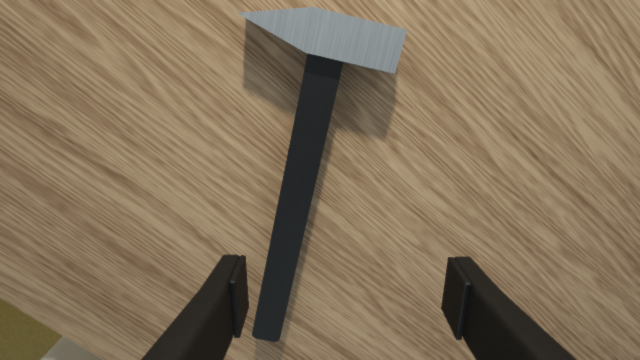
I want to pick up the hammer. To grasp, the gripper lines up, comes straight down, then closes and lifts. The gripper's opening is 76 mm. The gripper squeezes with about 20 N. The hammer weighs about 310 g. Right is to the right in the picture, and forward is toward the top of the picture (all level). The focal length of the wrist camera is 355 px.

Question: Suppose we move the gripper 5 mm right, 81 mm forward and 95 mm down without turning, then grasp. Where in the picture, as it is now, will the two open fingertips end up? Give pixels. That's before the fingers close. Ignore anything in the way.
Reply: [280, 61] and [413, 61]

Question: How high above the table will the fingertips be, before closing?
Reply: 9 mm

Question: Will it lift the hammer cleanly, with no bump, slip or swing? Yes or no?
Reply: Yes

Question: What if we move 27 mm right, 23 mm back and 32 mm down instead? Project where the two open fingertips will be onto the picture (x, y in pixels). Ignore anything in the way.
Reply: [318, 284] and [473, 285]

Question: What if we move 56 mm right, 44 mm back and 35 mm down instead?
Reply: [374, 315] and [520, 316]

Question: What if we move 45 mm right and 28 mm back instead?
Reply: [360, 340] and [544, 341]

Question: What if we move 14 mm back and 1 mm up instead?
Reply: [249, 312] and [440, 314]
